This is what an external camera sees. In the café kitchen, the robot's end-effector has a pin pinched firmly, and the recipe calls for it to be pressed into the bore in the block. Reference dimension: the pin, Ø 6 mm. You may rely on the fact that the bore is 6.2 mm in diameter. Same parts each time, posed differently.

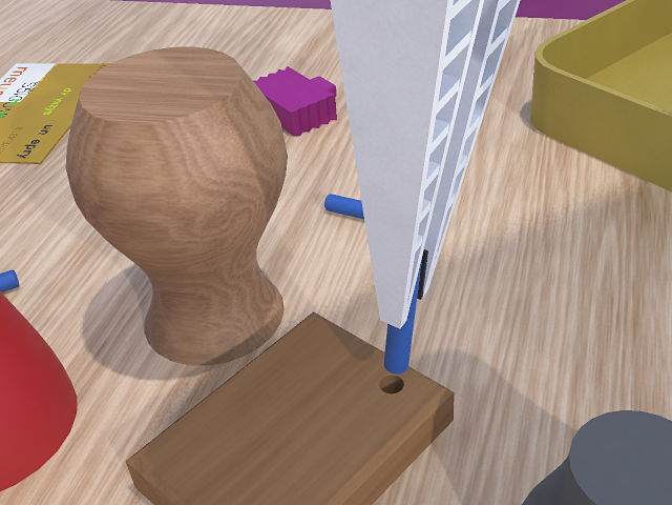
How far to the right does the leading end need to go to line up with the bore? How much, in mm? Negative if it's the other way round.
-1.3
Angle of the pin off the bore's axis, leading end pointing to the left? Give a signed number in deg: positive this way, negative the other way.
5.9
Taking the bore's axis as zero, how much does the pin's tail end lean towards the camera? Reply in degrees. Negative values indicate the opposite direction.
3.8
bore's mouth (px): [391, 384]
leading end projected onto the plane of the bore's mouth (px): [397, 391]
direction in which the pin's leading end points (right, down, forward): [-0.02, 0.74, 0.67]
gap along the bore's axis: 9.2 mm

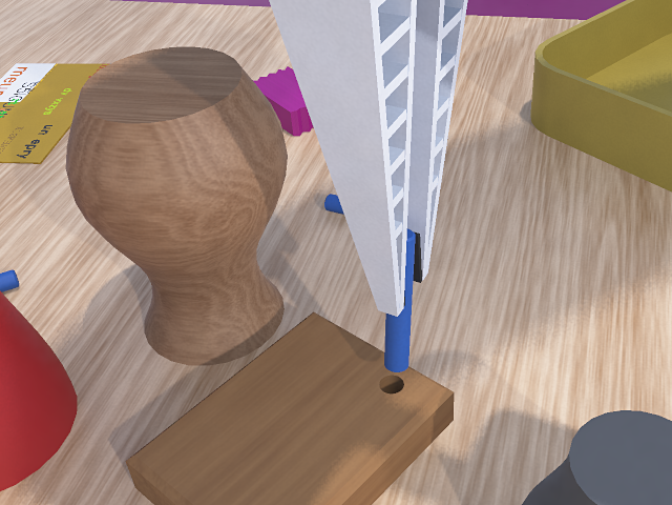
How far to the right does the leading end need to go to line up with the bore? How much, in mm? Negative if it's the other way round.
-1.4
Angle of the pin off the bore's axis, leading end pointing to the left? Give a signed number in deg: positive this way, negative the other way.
4.1
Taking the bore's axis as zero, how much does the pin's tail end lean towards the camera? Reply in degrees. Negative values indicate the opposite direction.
-6.4
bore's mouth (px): [391, 384]
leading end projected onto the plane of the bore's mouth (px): [397, 385]
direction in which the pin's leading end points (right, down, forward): [0.01, 0.85, 0.53]
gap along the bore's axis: 7.2 mm

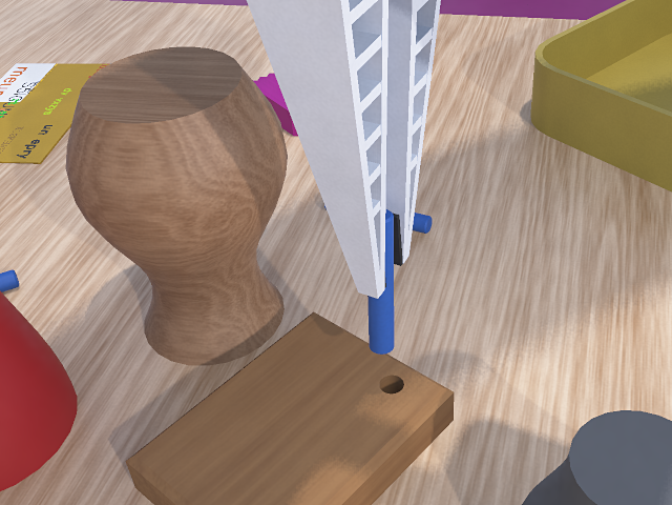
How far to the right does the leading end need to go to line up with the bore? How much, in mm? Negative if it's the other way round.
1.9
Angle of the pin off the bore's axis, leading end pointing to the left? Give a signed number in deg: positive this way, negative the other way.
2.1
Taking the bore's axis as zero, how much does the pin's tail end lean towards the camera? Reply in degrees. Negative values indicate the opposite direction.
-3.5
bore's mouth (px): [391, 384]
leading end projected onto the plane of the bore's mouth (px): [384, 387]
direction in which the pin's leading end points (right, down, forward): [0.05, 0.82, 0.57]
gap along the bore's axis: 14.0 mm

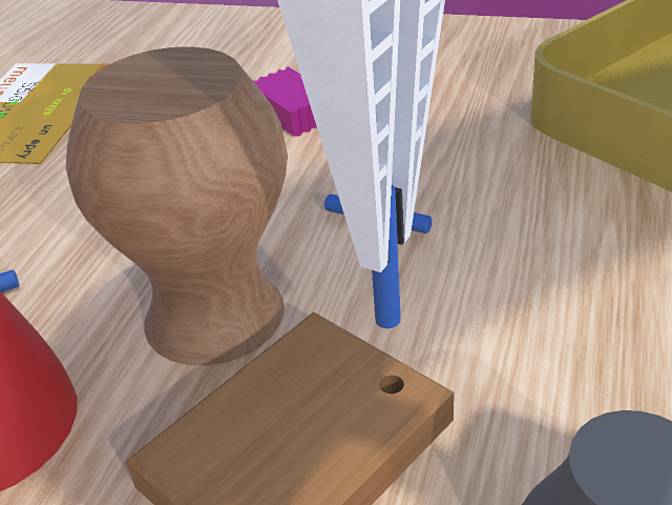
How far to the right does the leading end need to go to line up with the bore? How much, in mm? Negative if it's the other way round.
0.0
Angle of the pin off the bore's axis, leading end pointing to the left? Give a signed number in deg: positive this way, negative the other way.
0.0
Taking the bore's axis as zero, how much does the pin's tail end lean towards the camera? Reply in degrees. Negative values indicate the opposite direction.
0.0
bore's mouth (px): [391, 384]
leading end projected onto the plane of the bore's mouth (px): [391, 384]
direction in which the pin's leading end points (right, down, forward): [0.08, 0.78, 0.62]
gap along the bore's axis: 21.7 mm

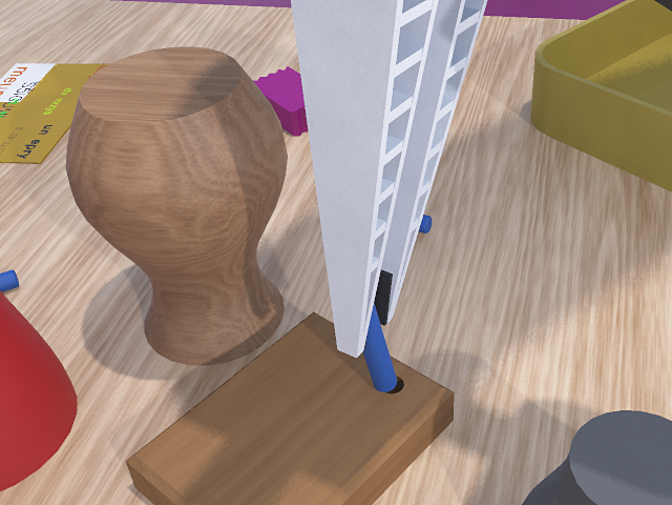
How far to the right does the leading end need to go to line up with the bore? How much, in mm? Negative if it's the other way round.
1.5
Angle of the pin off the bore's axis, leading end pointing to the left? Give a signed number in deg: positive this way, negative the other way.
-8.7
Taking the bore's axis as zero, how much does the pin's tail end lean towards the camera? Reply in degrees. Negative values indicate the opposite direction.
5.1
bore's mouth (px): [391, 384]
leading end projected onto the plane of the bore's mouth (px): [385, 387]
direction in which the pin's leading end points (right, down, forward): [0.23, 0.71, 0.67]
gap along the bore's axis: 1.3 mm

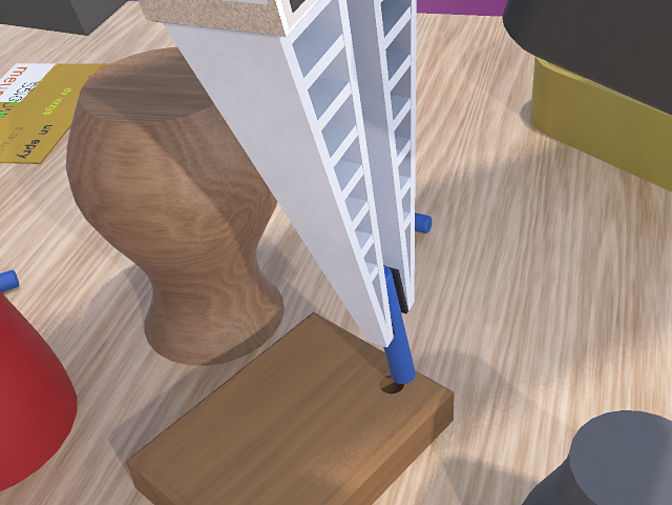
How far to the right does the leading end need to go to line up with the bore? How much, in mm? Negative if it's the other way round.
-3.2
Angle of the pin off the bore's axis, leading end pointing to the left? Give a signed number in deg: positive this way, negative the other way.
-7.4
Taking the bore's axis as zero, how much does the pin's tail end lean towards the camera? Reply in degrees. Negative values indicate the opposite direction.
6.8
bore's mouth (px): [391, 384]
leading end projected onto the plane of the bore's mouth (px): [404, 383]
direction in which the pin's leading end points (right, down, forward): [0.21, 0.69, 0.69]
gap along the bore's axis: 2.8 mm

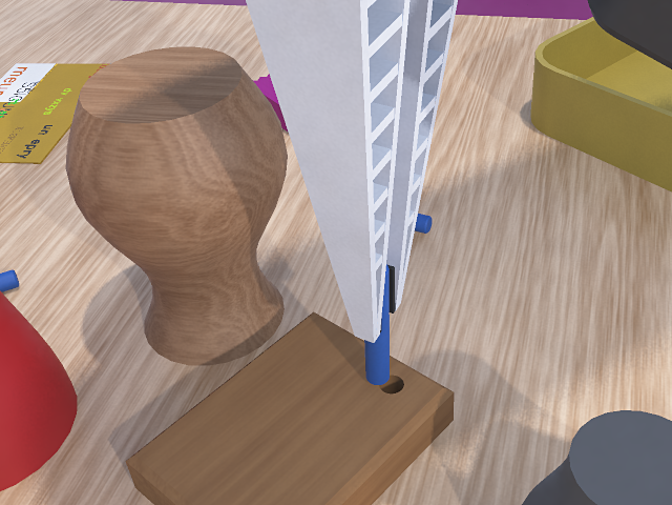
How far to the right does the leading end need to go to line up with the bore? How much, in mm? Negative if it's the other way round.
3.3
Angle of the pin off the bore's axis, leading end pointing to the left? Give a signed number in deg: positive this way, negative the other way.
1.8
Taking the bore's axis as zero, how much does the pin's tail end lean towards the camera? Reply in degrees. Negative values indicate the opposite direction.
3.7
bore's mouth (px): [391, 384]
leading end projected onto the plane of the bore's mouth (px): [378, 380]
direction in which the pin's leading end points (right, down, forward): [0.05, 0.74, 0.67]
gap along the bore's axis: 1.1 mm

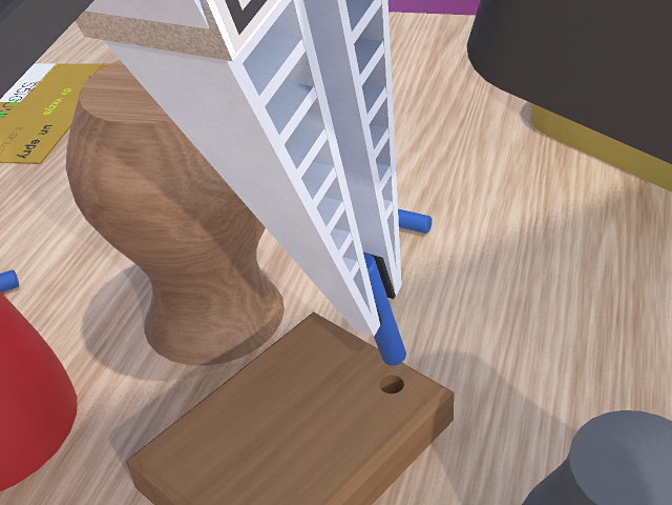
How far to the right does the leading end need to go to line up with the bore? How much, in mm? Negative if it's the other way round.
-1.1
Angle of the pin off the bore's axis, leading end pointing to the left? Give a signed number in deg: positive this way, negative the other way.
-9.2
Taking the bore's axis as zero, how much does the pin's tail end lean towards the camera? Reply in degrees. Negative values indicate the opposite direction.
12.8
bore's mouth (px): [391, 384]
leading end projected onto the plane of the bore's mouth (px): [395, 385]
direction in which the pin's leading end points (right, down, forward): [0.24, 0.61, 0.75]
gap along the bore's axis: 10.6 mm
